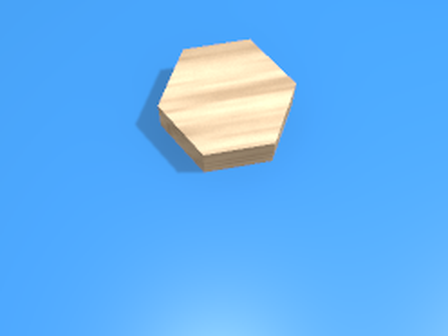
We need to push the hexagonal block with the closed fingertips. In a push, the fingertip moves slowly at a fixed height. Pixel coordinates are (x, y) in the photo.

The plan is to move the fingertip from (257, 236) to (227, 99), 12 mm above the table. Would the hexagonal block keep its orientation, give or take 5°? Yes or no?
Yes

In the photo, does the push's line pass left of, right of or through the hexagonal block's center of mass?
Through it

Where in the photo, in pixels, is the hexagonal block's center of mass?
(227, 104)

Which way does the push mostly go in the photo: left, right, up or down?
up
